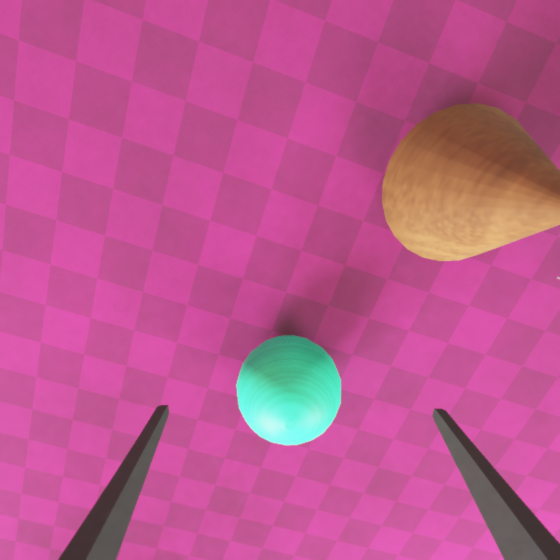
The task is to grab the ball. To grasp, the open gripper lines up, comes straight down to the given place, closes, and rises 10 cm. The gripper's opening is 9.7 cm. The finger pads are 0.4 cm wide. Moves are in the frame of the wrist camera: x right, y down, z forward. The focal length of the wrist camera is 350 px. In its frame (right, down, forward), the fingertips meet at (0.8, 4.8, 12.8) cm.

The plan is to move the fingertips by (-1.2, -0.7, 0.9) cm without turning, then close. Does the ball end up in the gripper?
Yes
